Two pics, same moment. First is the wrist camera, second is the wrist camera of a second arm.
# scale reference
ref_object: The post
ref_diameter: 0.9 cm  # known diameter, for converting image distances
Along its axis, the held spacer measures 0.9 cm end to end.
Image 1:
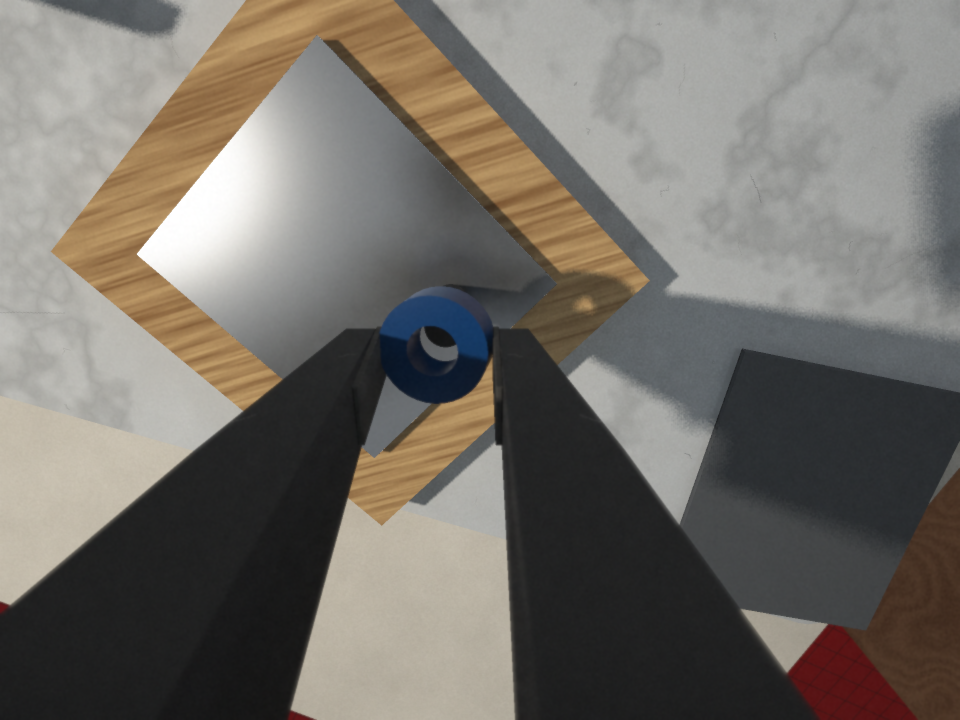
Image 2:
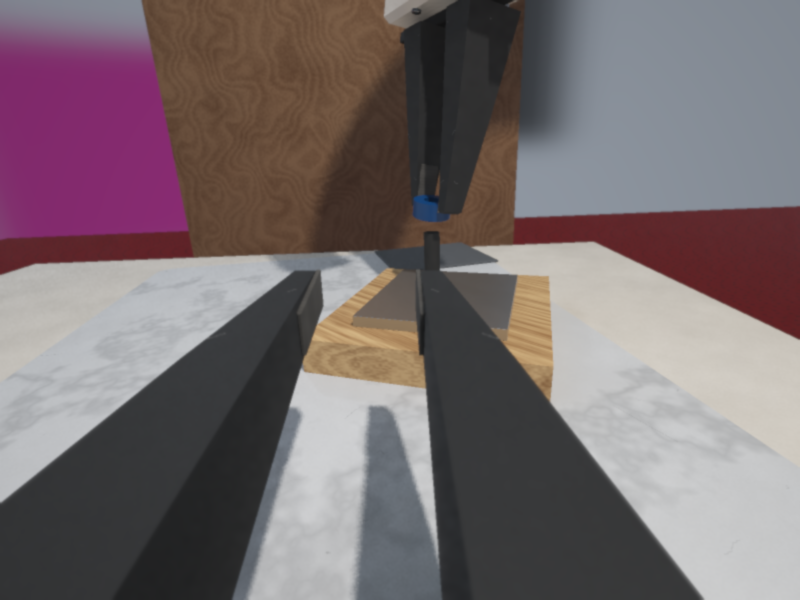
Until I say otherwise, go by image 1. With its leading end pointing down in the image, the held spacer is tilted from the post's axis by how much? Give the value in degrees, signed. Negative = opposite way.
-1

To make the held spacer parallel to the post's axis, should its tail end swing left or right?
right

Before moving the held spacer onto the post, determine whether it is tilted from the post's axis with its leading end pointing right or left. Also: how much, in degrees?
10° right
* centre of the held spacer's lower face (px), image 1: (443, 337)
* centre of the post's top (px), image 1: (445, 327)
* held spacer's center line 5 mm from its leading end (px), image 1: (437, 344)
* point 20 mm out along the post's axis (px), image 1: (439, 354)
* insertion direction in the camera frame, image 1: [0.00, -0.30, 0.95]
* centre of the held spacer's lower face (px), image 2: (431, 216)
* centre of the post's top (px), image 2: (431, 232)
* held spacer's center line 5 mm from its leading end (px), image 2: (432, 207)
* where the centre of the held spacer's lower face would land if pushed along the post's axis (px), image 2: (431, 232)
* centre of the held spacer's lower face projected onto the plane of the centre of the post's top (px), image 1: (446, 326)
